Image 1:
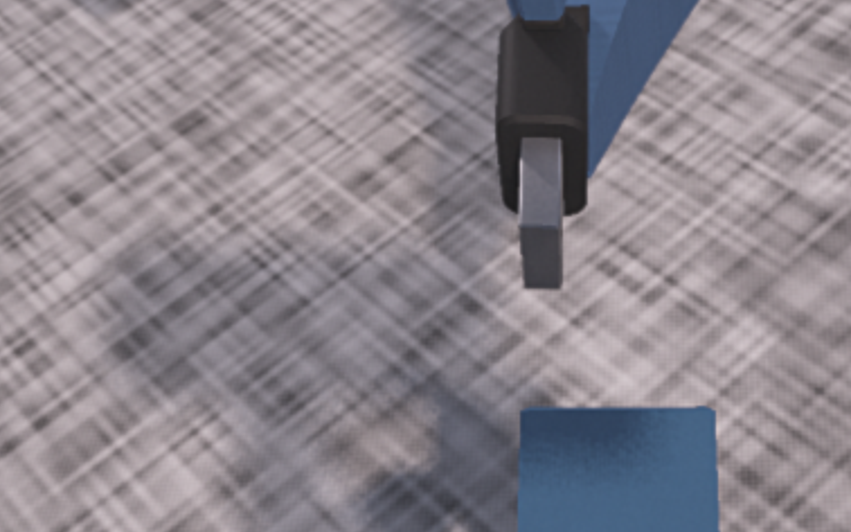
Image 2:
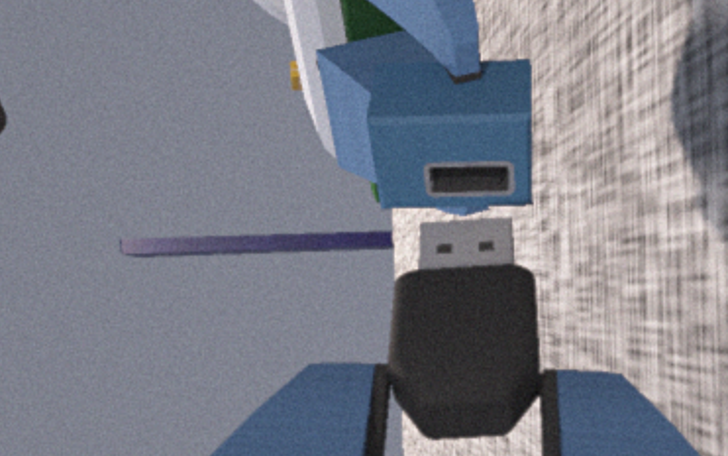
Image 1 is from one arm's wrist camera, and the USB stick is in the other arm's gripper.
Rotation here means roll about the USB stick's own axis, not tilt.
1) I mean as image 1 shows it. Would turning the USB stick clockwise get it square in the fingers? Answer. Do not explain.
No
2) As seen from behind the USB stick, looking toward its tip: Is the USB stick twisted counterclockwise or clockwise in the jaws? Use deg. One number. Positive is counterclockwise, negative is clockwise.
7
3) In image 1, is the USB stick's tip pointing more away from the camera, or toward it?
Toward
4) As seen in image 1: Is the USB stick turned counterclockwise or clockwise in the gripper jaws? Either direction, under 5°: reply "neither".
Clockwise
